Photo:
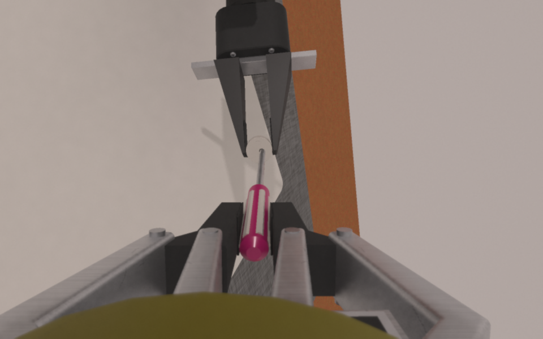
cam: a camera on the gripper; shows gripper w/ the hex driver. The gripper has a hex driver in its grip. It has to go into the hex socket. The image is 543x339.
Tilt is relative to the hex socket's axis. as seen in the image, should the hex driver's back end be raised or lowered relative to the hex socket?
it should be raised.

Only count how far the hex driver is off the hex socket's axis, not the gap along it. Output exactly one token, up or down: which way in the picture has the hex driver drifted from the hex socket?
up
